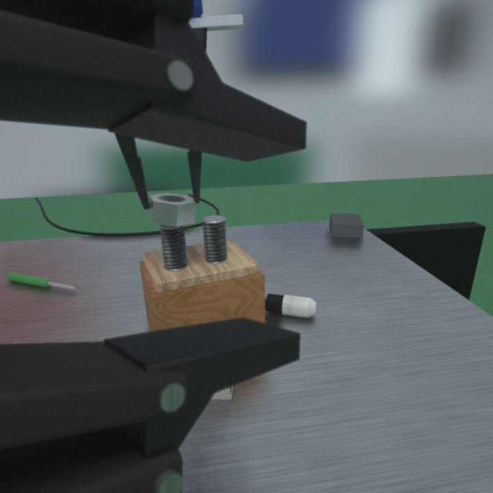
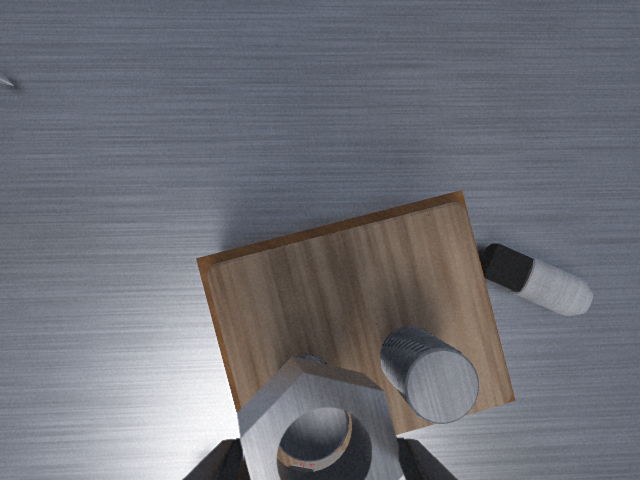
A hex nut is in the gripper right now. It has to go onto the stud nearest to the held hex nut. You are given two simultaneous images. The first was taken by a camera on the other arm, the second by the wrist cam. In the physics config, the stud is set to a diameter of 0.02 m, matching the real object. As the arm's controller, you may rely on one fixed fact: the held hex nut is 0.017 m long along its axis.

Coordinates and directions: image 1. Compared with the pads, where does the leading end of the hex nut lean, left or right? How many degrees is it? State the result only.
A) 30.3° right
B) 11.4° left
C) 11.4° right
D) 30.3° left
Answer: B
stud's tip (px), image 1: (171, 223)
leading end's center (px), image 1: (171, 219)
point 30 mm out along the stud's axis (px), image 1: (168, 186)
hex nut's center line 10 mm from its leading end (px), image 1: (172, 207)
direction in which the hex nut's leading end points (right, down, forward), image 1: [-0.12, 0.93, 0.34]
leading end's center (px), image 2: (310, 429)
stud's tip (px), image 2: (310, 424)
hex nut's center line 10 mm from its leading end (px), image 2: (318, 444)
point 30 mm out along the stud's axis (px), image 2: (317, 477)
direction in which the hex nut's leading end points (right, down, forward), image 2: [-0.20, 0.01, 0.98]
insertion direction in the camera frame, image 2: [-0.07, 0.00, 1.00]
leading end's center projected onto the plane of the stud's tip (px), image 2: (310, 424)
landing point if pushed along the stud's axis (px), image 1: (171, 223)
